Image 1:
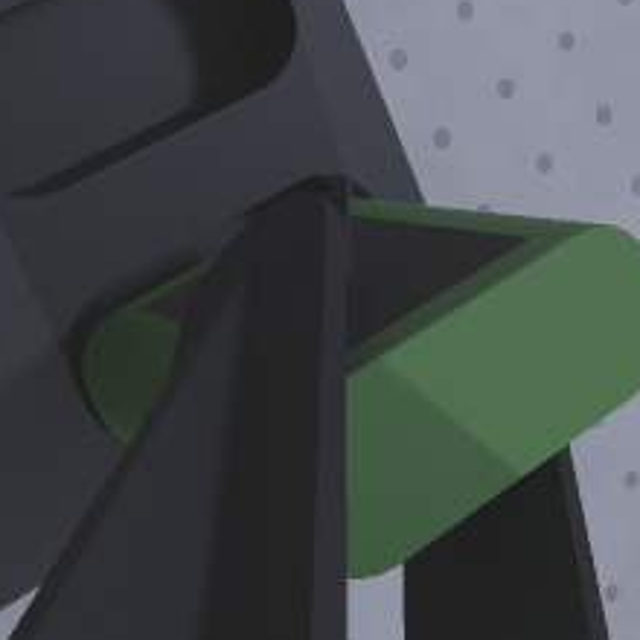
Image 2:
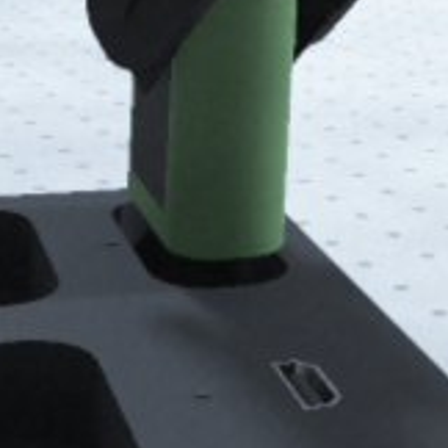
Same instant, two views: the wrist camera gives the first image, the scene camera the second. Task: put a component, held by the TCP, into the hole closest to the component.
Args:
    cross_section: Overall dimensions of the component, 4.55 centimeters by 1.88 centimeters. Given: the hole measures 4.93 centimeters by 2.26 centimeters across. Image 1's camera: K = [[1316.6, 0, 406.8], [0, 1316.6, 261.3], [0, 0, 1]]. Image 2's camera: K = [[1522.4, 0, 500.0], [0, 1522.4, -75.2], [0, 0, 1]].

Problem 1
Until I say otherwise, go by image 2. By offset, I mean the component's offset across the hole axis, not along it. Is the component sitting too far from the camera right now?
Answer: No
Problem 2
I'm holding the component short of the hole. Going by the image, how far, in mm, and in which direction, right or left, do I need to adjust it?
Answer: 0.8 mm, left
